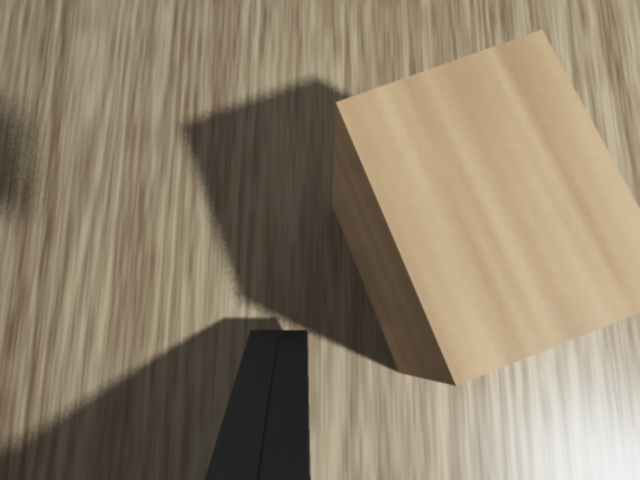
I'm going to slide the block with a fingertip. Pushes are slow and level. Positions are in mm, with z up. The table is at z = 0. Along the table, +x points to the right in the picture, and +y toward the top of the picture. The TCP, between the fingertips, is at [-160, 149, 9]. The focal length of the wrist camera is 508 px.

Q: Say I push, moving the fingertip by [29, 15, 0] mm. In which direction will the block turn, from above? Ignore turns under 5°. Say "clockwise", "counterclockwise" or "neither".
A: neither
